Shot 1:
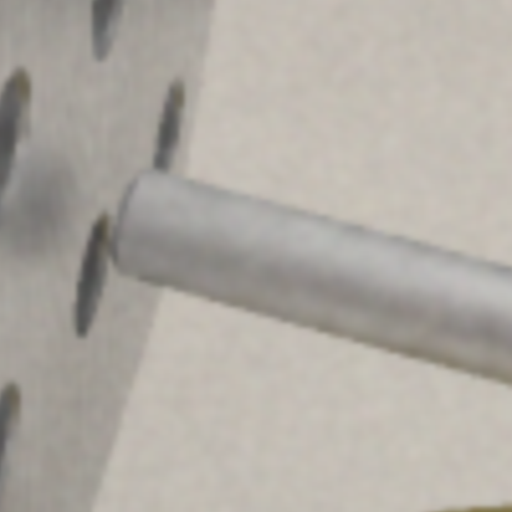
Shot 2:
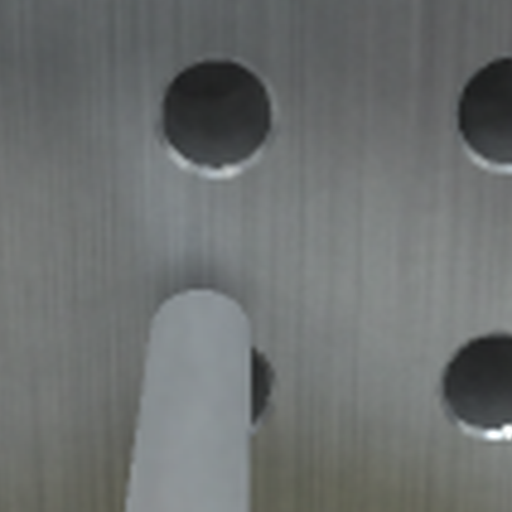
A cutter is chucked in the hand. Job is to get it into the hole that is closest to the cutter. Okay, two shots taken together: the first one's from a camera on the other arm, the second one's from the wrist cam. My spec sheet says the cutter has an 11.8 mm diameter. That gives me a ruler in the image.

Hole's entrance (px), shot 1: [93, 274]
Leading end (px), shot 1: [125, 219]
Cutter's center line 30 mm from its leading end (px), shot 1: [394, 294]
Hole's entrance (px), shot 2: [218, 392]
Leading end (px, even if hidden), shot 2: [201, 332]
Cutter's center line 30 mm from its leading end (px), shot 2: [191, 451]
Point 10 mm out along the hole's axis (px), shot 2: [222, 426]
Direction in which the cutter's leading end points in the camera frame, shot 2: [-0.01, -0.46, 0.89]
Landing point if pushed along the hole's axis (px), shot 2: [200, 320]
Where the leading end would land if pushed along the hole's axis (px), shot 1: [92, 212]
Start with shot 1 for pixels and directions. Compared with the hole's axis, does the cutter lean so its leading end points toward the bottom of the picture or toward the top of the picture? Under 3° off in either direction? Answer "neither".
Up
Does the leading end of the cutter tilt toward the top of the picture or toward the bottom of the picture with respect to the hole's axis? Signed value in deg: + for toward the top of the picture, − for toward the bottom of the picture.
4
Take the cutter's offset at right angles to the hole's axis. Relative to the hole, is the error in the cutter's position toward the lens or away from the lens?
Toward the lens
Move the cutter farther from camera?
Yes
